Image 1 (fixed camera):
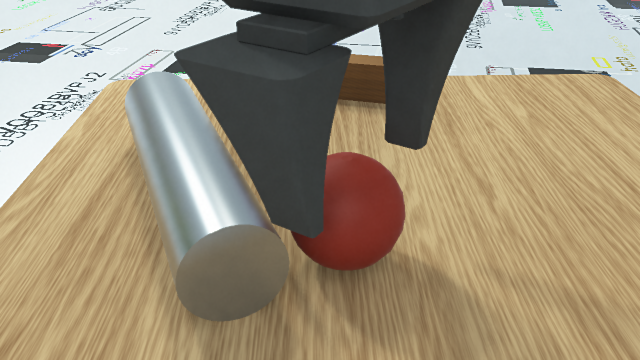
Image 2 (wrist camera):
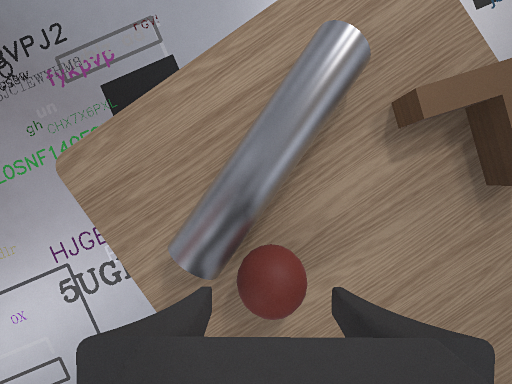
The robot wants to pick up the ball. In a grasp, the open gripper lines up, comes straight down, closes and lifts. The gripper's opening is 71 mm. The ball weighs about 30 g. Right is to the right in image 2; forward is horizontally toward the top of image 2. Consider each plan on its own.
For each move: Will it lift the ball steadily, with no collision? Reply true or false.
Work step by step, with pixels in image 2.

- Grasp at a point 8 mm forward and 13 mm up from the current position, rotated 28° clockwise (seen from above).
Open fingertips: [214, 267] and [330, 330]
Their height above the table: 52 mm
Way in: clear.
Between the pads: nothing. They close 6 mm short of it.
Answer: false

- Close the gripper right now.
Open fingertips: [211, 300] and [331, 300]
Their height above the table: 38 mm
Way in: clear.
The fingers overlap it by 7 mm from their tips.
They meet a corner or a slope.
That's too steep for friction to hold.
Answer: false
